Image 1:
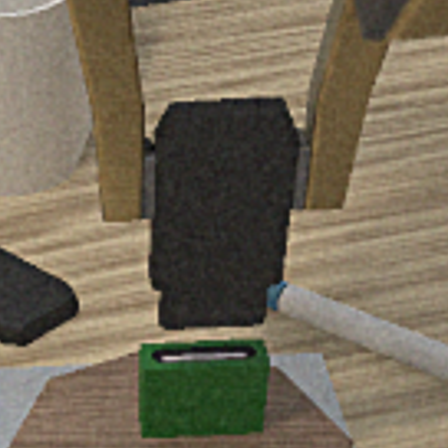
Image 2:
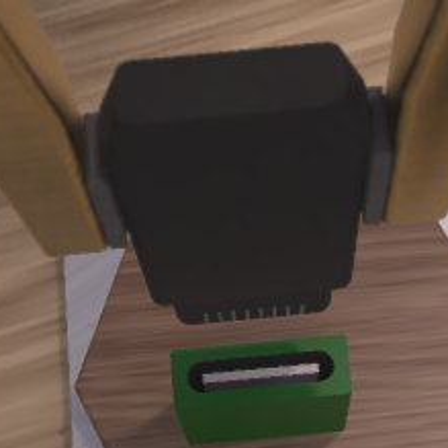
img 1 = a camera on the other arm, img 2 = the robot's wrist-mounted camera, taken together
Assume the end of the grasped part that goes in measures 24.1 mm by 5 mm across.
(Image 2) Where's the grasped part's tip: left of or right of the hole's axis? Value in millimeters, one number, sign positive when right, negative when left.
-0.2
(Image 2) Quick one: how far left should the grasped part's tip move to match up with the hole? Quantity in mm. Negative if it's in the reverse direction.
-0.2
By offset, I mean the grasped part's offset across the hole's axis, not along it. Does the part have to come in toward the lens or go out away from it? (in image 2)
in
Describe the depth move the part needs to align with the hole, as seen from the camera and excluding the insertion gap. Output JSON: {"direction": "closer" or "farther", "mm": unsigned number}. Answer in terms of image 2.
{"direction": "closer", "mm": 5.9}
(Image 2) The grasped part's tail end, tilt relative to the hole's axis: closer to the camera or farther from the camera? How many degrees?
0°
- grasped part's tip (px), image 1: (211,322)
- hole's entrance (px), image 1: (204,353)
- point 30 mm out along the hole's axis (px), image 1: (211,247)
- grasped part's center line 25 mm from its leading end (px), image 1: (218,228)
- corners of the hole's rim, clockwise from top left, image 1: (151,349), (253,344), (257,358), (153,363)
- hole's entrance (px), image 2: (260,371)
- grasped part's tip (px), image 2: (253,304)
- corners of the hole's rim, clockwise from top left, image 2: (186,362), (331,349), (335,380), (189,394)
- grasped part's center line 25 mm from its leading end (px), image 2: (245,224)
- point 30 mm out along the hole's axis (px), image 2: (253,294)
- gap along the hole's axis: 13.5 mm
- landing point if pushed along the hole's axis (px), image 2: (256,338)
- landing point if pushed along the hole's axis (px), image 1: (208,368)
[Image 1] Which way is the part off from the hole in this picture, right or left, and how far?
Right, 1.2 mm
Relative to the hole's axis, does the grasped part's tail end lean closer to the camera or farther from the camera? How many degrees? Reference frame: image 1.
0°
